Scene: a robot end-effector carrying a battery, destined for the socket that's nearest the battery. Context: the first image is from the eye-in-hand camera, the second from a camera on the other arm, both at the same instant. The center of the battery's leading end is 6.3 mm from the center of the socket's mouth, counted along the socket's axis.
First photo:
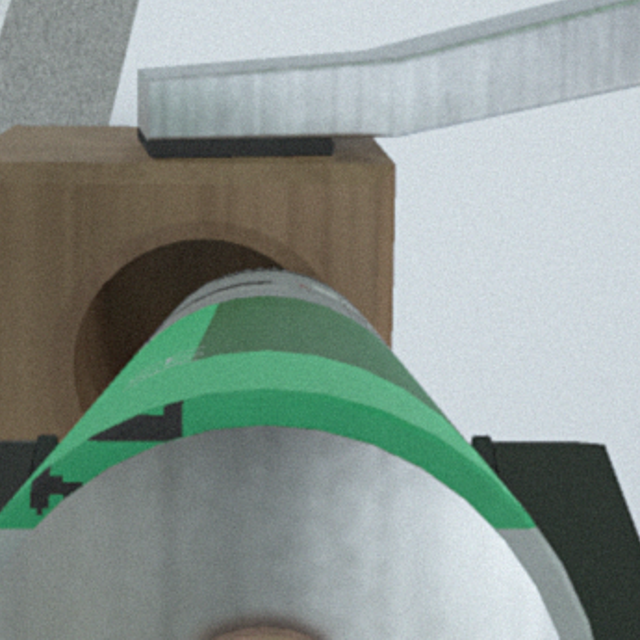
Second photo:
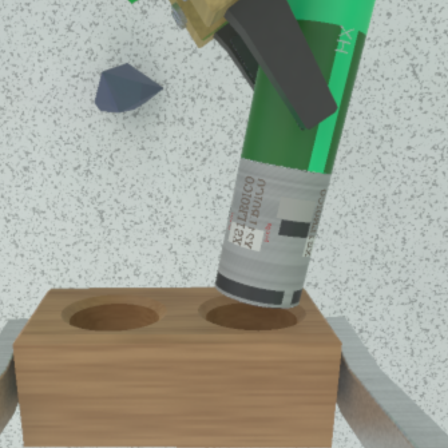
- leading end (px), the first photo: [266, 392]
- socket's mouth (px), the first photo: [201, 372]
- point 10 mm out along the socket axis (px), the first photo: [198, 410]
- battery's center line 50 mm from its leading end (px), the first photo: [264, 559]
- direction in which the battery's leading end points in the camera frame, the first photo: [-0.03, 0.10, 0.99]
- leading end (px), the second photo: [256, 294]
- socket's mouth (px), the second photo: [251, 310]
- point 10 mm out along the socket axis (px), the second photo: [252, 273]
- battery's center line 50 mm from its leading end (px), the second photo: [305, 79]
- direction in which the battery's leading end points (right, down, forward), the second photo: [-0.16, 0.94, 0.32]
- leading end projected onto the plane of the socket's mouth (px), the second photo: [255, 318]
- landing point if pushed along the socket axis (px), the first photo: [264, 369]
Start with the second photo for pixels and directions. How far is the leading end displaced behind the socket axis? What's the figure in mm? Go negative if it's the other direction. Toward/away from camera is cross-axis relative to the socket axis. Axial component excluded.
-6
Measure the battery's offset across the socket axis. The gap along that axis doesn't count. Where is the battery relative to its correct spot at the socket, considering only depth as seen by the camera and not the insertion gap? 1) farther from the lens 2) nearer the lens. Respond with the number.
2
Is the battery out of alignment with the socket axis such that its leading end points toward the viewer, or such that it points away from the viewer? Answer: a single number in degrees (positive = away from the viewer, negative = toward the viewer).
-2.9
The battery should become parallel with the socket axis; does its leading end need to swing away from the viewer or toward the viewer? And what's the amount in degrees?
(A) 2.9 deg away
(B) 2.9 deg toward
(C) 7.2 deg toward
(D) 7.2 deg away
A
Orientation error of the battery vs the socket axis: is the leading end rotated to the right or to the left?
left
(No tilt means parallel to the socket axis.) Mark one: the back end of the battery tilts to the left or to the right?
right
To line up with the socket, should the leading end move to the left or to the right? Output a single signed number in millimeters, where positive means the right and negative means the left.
-1
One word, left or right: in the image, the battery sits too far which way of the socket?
right
